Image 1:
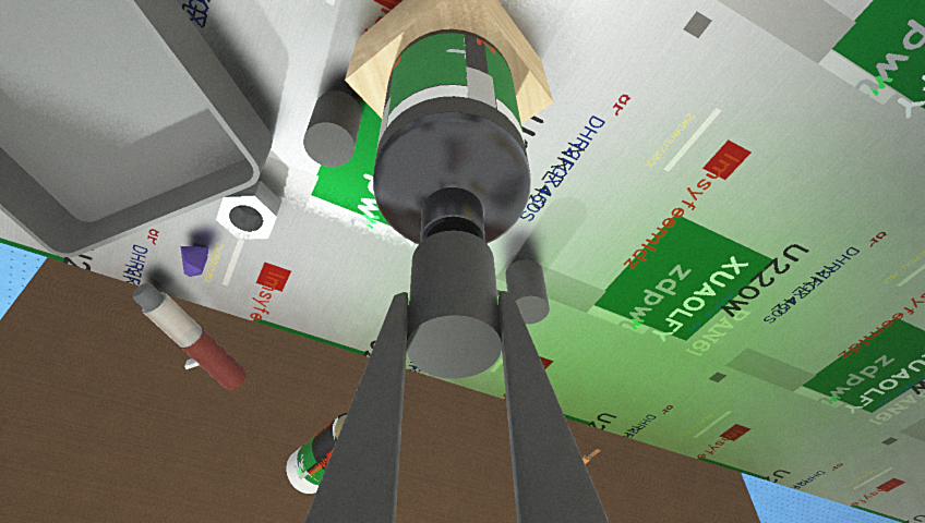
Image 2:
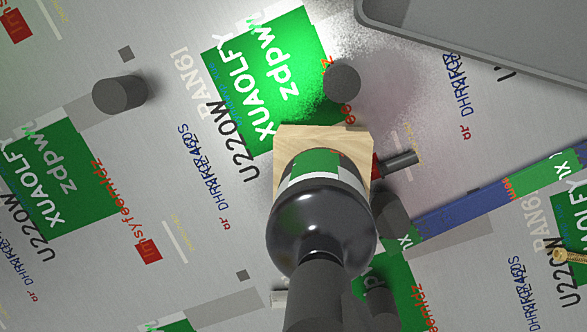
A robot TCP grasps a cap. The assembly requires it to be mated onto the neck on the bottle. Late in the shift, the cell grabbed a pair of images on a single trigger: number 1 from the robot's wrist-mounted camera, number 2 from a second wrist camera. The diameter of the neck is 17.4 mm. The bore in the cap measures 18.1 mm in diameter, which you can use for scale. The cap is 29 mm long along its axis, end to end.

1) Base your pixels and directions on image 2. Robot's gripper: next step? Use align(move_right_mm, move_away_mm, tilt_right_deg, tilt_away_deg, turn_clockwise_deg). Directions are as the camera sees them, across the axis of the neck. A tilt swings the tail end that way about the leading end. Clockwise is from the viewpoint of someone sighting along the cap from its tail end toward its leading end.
align(0.0, 0.0, 0, 0, 0)
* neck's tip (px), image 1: (452, 241)
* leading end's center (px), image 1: (453, 262)
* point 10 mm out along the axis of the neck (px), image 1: (453, 266)
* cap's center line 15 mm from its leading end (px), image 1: (453, 303)
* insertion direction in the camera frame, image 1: [-0.02, -0.66, 0.75]
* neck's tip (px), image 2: (320, 272)
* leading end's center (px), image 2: (320, 286)
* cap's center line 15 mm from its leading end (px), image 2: (320, 315)
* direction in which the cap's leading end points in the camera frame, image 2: [0.07, -0.30, 0.95]
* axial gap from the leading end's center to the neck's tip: 8.5 mm
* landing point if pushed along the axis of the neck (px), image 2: (320, 272)
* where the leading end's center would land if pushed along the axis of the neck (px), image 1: (452, 241)
